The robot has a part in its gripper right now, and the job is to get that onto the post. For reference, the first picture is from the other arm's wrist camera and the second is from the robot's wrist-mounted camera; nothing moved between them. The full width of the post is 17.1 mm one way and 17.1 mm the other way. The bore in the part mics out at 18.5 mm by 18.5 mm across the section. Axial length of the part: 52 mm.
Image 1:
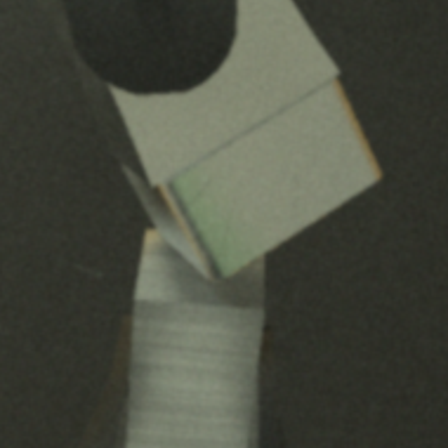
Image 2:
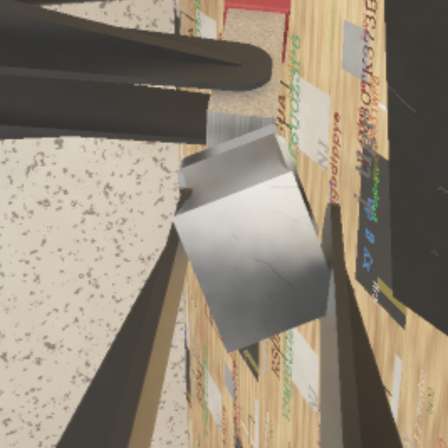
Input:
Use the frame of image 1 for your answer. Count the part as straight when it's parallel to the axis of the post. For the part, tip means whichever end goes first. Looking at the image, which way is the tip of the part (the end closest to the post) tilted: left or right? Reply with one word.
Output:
right

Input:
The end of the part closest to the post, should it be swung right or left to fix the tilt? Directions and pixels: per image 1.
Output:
It should be swung left.

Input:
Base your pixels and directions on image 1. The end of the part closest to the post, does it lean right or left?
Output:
It leans right.

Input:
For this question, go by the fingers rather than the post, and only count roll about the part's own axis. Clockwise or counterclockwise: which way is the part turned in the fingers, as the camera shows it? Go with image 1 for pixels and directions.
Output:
counterclockwise

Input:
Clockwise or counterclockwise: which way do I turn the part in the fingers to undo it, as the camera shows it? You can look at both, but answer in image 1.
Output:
clockwise

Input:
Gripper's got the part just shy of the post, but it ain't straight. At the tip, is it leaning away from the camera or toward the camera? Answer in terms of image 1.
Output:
Toward

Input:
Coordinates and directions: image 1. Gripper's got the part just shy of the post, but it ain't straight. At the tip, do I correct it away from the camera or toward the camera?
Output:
Away

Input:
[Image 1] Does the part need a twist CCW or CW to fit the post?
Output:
It needs a 25° twist CW.

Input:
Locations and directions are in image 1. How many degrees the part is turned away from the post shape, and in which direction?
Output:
25° counterclockwise

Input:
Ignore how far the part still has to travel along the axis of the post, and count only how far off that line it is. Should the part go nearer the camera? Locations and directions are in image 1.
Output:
Yes

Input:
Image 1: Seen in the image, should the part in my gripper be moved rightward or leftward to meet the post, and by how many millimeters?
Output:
Leftward, 8 mm

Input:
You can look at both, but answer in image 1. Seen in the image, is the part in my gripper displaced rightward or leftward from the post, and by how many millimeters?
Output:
Rightward, 8 mm

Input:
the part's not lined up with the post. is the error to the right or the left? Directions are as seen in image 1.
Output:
to the right
